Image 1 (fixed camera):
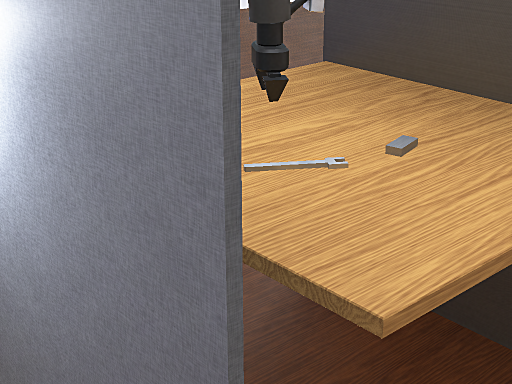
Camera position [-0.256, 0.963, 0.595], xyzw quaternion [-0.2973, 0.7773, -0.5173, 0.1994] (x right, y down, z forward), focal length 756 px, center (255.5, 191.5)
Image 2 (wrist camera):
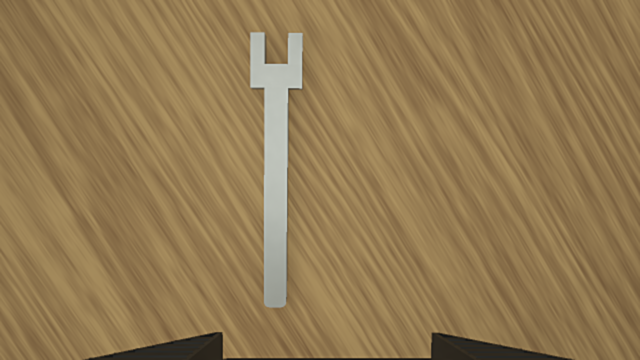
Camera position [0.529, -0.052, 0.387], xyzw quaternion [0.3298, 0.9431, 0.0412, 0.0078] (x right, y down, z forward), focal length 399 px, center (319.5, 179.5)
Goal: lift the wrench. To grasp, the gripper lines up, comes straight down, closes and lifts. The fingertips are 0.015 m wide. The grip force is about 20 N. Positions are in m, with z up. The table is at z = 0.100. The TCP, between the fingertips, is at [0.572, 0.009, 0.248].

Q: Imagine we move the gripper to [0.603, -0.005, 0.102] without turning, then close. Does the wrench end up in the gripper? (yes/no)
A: yes

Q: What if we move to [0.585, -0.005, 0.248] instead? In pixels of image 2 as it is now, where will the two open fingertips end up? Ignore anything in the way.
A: [168, 345] and [377, 346]

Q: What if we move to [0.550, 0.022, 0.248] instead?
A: [291, 343] and [498, 343]
